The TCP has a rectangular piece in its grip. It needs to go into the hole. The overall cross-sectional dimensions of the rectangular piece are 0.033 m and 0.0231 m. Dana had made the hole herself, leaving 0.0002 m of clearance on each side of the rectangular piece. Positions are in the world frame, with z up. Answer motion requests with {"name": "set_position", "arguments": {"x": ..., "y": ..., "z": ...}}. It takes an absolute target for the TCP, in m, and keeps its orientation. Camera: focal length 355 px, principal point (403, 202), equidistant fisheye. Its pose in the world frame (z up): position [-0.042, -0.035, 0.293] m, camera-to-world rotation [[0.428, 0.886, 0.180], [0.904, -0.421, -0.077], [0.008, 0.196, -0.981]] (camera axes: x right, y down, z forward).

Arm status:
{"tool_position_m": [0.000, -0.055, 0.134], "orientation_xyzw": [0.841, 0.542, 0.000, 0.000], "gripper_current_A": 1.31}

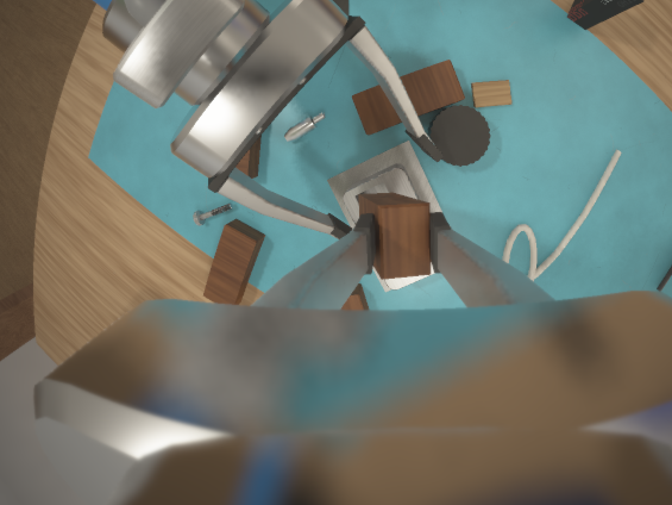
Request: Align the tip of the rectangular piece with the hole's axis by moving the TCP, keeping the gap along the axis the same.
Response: {"name": "set_position", "arguments": {"x": 0.000, "y": -0.055, "z": 0.134}}
